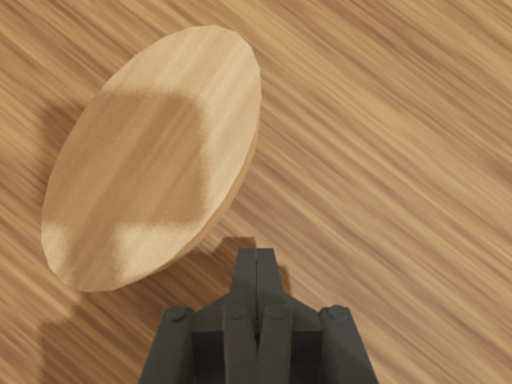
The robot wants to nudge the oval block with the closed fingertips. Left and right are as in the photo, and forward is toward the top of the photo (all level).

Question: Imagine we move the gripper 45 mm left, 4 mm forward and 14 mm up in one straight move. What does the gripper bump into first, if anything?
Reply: The oval block

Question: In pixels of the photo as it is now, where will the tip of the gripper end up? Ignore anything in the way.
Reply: (106, 267)
